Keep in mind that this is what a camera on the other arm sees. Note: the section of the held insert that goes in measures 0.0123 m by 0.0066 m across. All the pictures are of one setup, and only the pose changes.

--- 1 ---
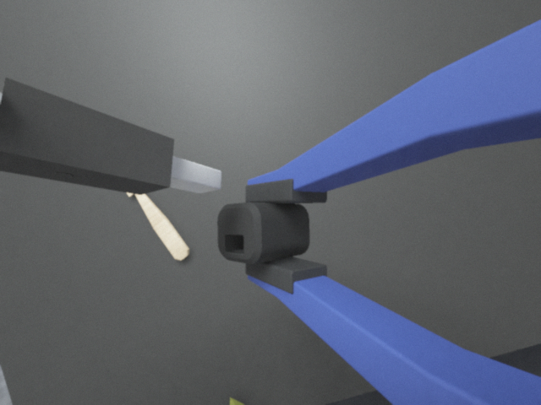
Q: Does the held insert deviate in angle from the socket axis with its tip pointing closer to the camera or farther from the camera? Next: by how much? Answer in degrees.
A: Farther, 6 deg
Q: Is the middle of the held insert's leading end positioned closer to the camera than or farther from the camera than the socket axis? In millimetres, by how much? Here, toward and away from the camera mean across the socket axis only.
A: Closer, 4 mm

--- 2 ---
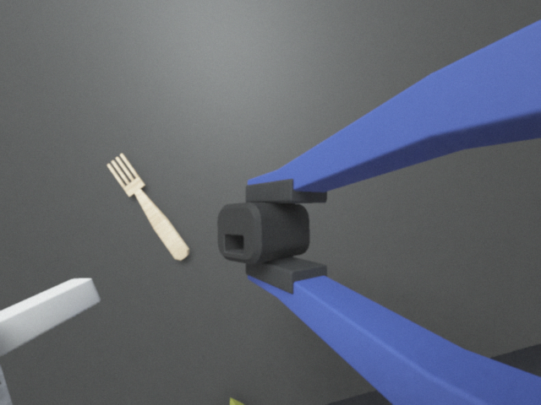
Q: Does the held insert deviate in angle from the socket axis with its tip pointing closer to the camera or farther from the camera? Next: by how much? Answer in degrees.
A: Farther, 9 deg
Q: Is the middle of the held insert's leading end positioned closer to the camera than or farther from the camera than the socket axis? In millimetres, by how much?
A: Closer, 1 mm

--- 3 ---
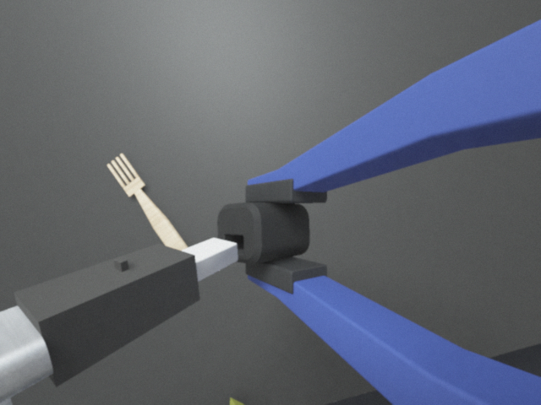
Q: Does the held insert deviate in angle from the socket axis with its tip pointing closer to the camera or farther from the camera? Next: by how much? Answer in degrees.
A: Farther, 7 deg
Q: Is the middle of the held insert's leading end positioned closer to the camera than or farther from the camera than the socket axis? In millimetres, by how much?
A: Closer, 6 mm

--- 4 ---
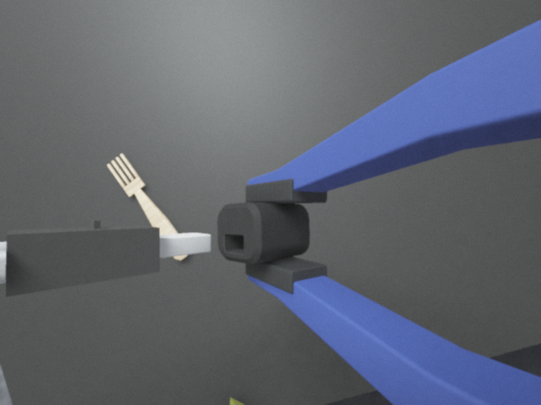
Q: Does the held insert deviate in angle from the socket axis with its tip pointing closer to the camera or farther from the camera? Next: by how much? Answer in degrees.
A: Closer, 1 deg
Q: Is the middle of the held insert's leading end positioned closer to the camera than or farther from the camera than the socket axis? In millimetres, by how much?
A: Farther, 6 mm
